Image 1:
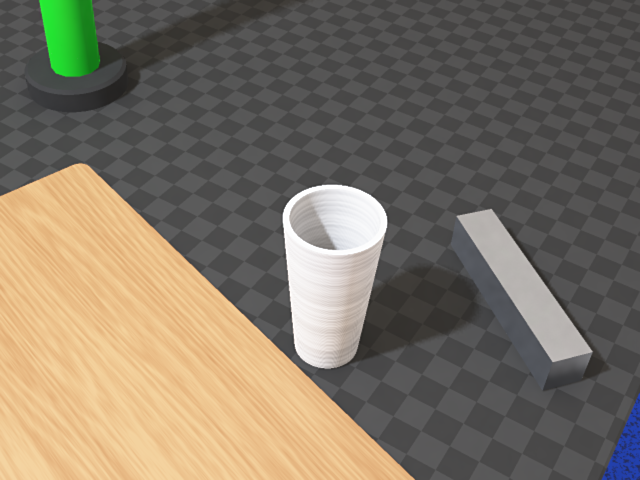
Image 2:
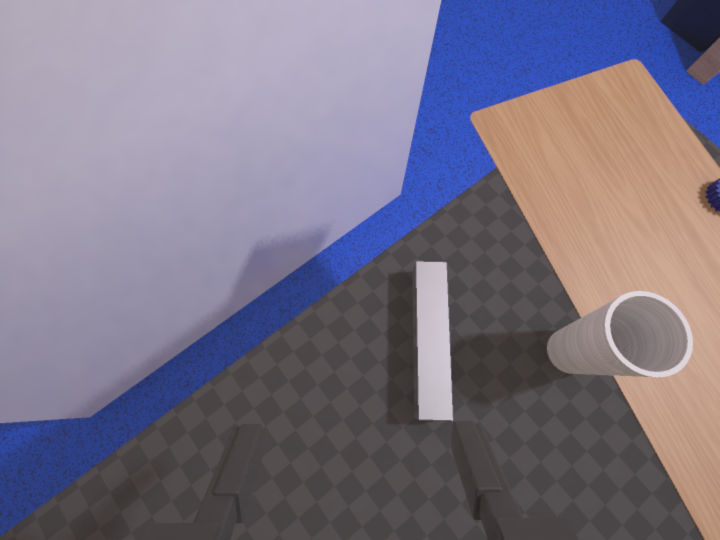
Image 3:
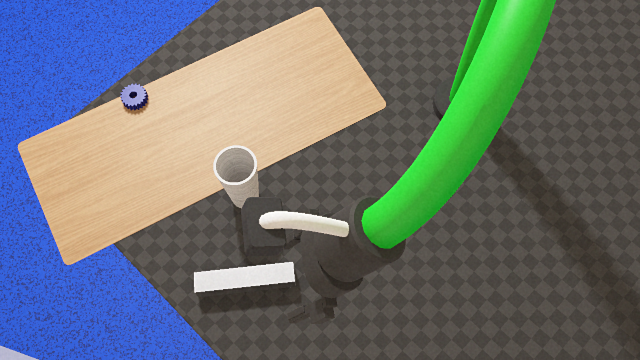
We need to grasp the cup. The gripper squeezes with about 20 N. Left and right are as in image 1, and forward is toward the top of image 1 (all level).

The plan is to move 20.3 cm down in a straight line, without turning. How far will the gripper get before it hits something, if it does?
All the way
